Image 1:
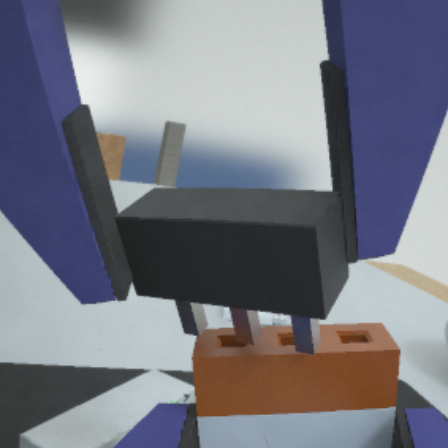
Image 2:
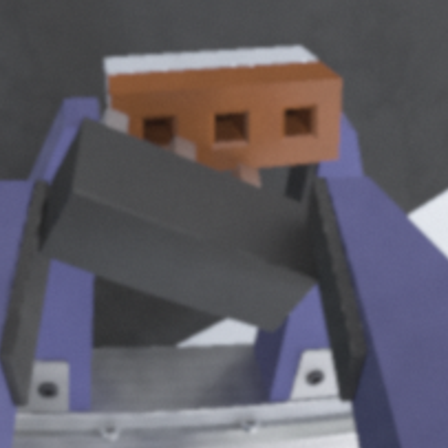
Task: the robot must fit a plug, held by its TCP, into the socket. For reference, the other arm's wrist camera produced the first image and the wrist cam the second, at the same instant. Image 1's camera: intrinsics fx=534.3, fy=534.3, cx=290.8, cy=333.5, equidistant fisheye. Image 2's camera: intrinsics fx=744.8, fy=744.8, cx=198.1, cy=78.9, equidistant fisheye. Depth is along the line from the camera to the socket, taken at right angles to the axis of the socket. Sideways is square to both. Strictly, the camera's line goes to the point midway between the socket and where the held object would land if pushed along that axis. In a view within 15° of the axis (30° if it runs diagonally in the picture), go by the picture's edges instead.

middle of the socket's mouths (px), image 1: x=294, y=338
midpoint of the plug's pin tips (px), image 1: x=249, y=337
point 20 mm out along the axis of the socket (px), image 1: x=293, y=237
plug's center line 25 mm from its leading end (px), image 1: x=225, y=218
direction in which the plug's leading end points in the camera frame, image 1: [0.12, 0.79, 0.60]
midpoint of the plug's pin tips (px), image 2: x=180, y=147
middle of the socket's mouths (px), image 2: x=230, y=128
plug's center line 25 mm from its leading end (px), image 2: x=181, y=254
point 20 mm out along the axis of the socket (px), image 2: x=259, y=175
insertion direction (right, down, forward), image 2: [-0.16, -0.27, 0.95]
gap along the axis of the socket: 1.3 mm
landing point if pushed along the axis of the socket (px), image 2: x=178, y=144
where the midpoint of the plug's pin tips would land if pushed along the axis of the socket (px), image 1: x=249, y=344

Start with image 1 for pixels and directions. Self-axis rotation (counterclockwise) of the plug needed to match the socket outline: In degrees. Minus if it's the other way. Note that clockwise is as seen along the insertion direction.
27.6

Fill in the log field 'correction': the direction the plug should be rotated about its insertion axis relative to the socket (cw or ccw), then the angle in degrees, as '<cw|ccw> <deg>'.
ccw 27.6

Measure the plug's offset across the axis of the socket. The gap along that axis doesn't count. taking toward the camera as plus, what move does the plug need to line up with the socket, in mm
-2.5 mm

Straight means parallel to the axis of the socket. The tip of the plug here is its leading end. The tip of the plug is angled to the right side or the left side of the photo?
It is angled to the right side.

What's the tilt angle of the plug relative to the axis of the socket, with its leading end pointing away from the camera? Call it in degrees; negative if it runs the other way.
15.5

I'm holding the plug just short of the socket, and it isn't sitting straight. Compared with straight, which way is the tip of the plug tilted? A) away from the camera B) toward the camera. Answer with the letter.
A

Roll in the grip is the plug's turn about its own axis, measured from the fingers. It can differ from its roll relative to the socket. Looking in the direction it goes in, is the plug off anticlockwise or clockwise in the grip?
clockwise
